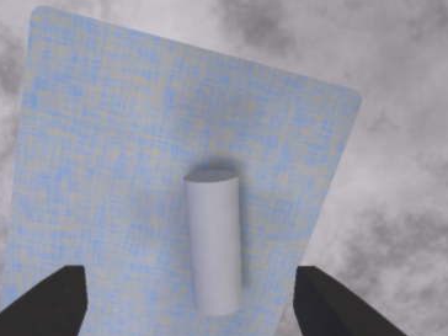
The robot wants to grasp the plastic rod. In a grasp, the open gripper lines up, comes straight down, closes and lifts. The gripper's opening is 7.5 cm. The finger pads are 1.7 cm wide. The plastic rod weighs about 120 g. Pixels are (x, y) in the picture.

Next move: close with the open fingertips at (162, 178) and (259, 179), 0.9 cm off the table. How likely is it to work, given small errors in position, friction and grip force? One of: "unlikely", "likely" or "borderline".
likely
